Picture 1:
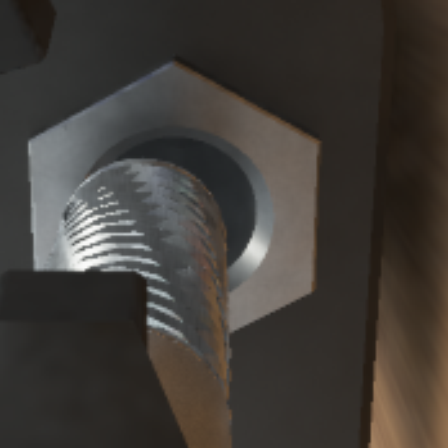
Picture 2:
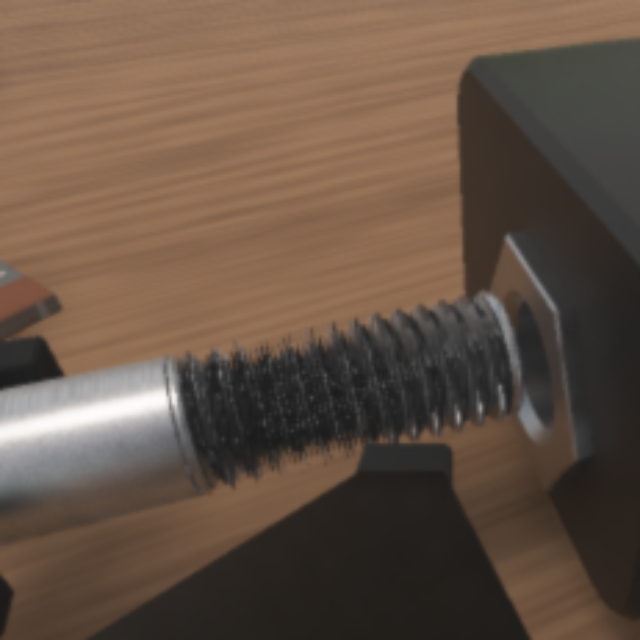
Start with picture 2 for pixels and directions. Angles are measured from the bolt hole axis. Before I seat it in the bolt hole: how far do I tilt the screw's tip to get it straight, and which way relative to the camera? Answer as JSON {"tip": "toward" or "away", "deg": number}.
{"tip": "toward", "deg": 2}
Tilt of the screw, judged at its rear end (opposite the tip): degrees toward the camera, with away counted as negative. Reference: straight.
2°
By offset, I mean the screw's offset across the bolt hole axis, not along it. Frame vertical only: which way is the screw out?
Toward the top
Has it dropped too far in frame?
No
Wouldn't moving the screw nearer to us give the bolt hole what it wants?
No
